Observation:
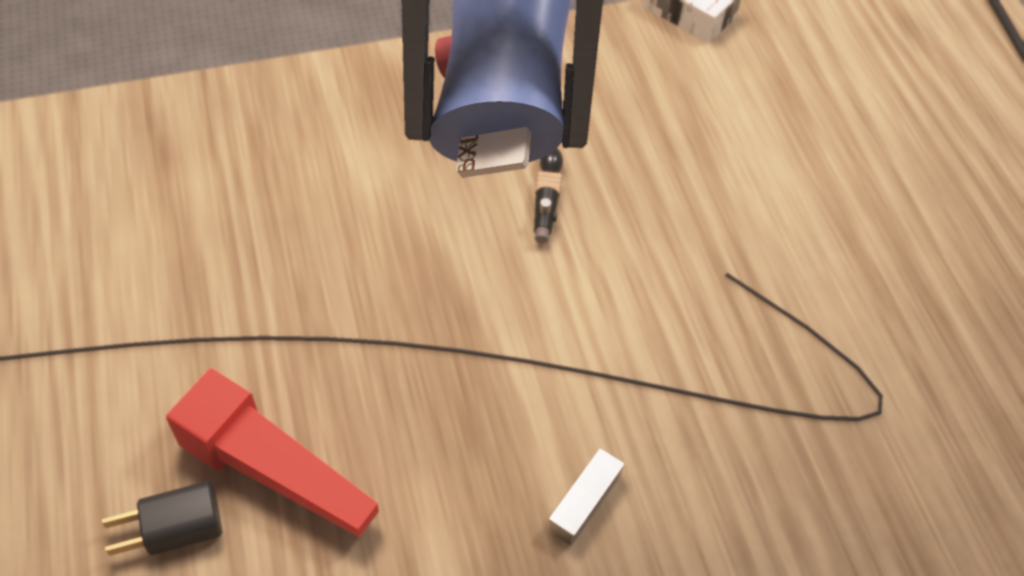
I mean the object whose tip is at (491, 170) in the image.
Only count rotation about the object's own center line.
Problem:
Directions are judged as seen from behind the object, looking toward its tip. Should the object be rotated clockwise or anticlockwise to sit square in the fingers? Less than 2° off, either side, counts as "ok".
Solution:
Anticlockwise
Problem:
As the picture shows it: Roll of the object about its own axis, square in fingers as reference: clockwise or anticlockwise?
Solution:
Anticlockwise
